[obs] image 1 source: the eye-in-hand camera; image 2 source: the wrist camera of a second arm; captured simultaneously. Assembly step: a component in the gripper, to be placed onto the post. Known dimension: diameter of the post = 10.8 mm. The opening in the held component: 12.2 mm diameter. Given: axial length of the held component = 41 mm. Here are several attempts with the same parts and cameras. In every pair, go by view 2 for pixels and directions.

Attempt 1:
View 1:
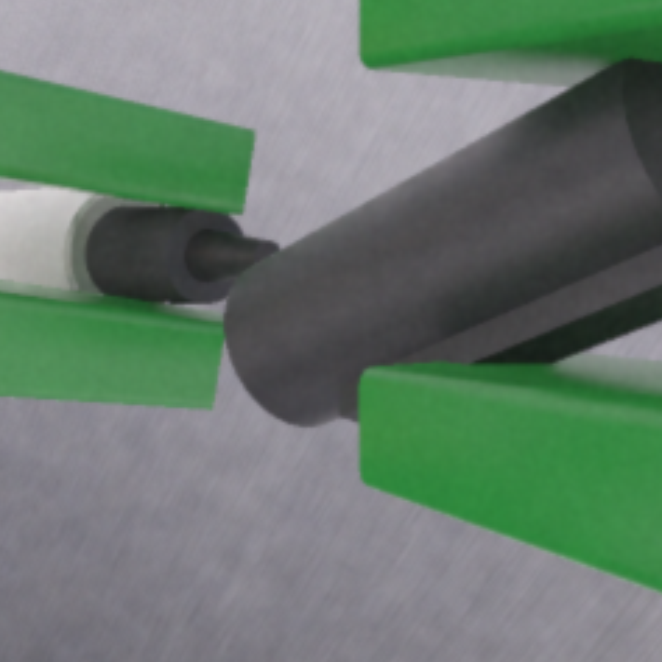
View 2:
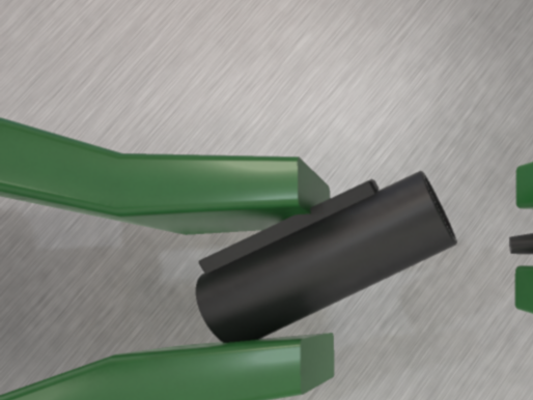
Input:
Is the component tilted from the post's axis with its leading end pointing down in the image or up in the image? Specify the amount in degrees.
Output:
Up, 22 degrees
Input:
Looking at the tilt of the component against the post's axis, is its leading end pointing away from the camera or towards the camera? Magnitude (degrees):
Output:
Towards, 4 degrees
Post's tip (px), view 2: x=510, y=245

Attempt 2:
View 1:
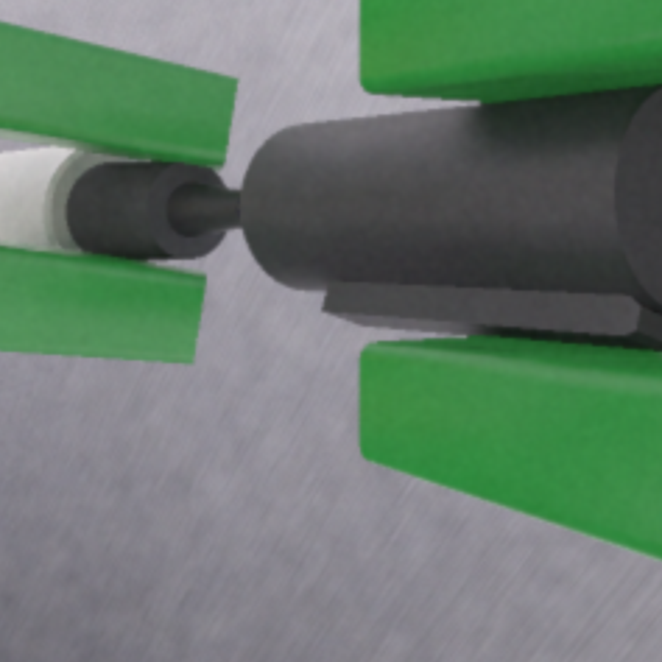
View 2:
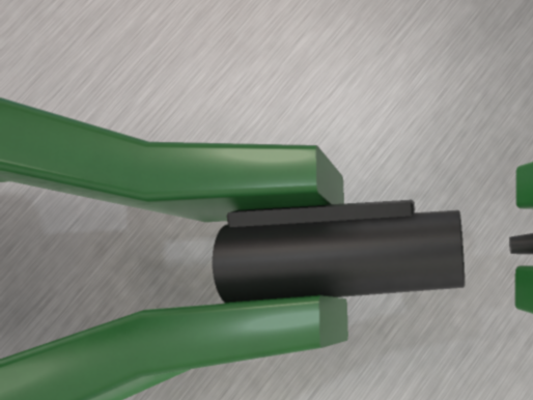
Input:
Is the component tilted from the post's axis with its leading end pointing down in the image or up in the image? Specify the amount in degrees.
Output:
0 degrees
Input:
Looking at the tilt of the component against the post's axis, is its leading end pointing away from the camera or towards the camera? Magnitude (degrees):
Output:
0 degrees
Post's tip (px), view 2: x=510, y=245

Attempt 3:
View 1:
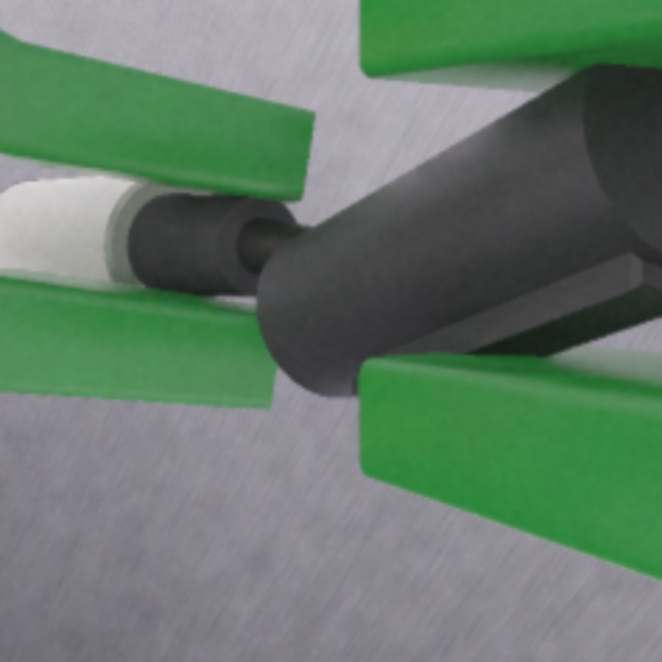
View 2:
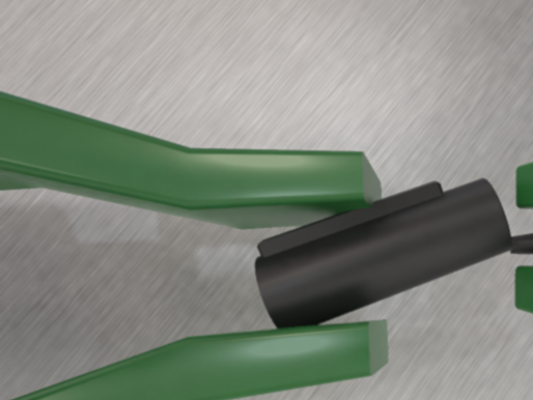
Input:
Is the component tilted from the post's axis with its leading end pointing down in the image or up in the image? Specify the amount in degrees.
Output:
Up, 17 degrees
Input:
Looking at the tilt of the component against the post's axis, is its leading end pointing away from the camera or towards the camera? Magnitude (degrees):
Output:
Away, 6 degrees
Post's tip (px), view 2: x=510, y=245

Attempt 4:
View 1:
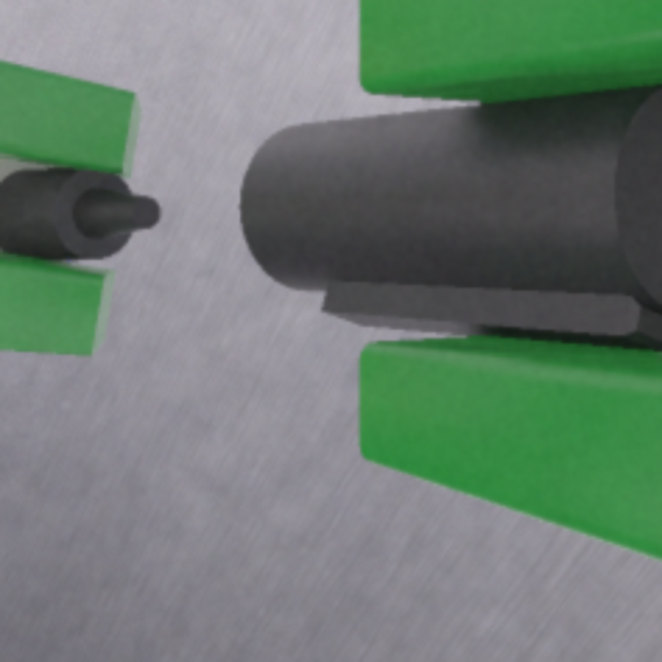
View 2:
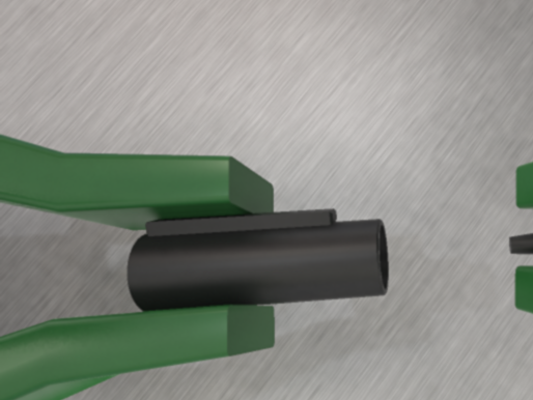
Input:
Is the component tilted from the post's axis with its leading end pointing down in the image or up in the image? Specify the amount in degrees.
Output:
0 degrees
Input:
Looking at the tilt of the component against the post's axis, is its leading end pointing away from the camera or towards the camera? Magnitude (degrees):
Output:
0 degrees
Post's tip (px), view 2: x=510, y=245

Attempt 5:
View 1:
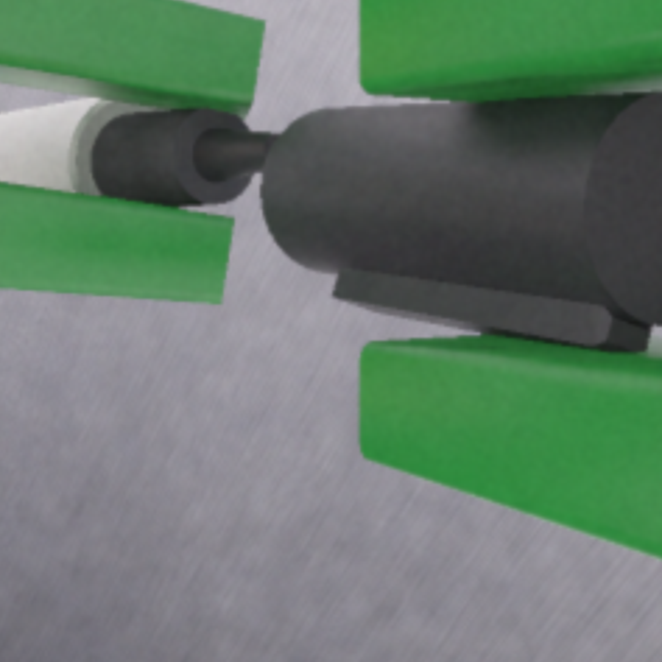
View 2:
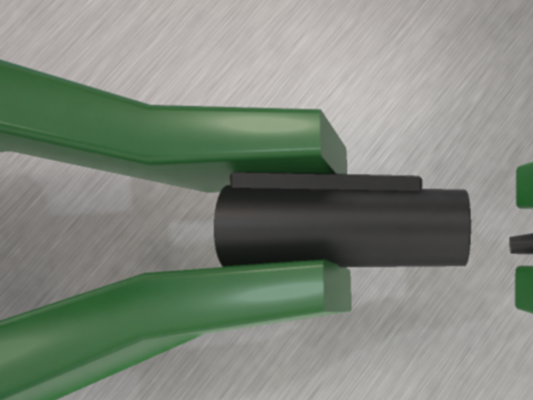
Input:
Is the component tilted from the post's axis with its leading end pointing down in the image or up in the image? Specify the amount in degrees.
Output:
Down, 4 degrees
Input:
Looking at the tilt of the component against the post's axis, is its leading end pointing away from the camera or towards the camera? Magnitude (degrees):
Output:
Away, 5 degrees
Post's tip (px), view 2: x=510, y=245

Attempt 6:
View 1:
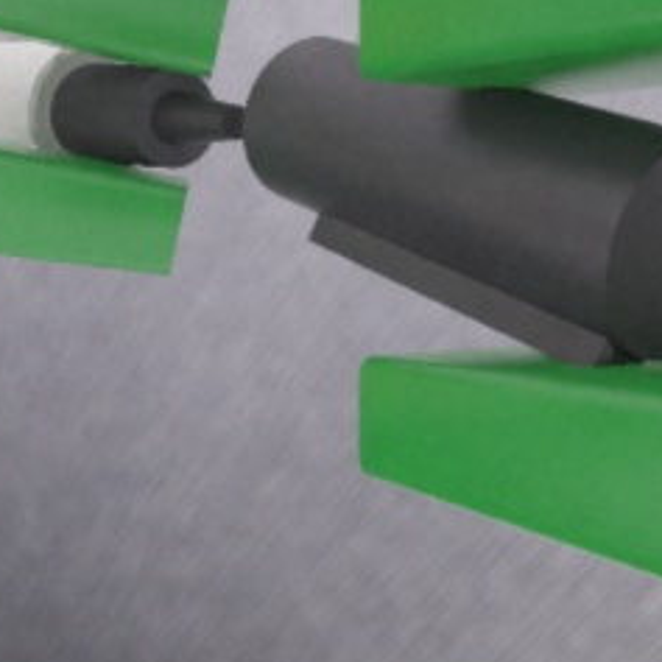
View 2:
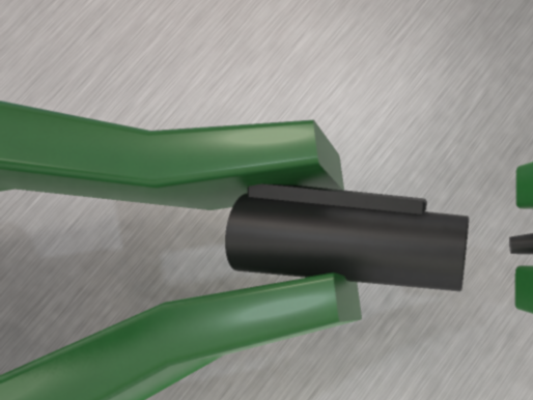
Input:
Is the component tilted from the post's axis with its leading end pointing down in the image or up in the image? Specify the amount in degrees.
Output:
Down, 10 degrees
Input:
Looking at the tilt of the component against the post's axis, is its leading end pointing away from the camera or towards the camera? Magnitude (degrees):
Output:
Towards, 1 degree
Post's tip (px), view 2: x=510, y=245
